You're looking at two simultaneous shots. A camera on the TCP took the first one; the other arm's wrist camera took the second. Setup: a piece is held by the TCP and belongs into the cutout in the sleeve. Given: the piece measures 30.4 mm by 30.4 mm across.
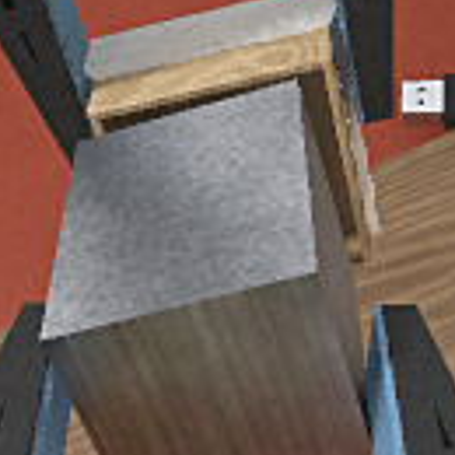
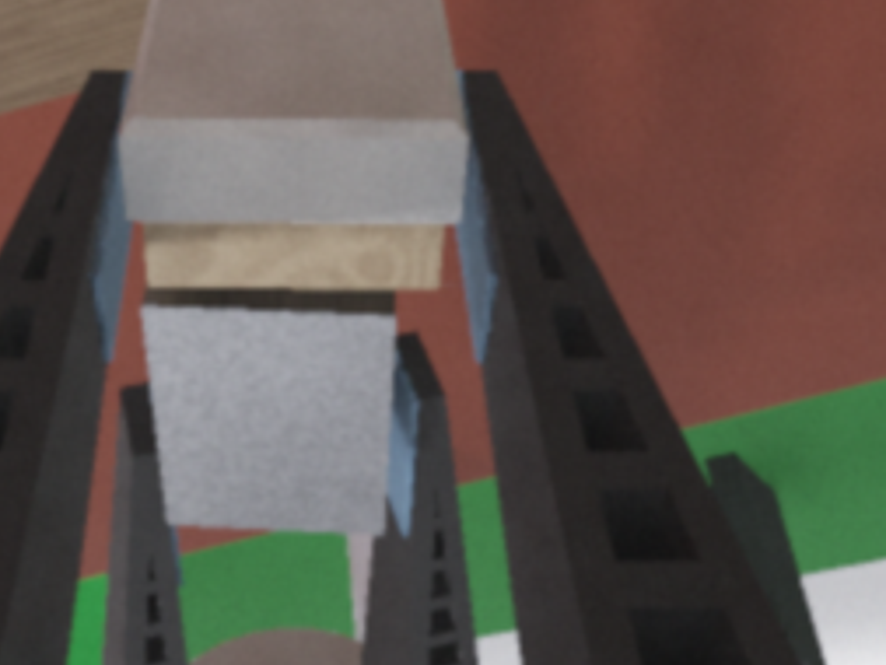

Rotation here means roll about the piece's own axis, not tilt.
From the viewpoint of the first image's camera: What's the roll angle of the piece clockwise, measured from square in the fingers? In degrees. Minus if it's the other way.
-17
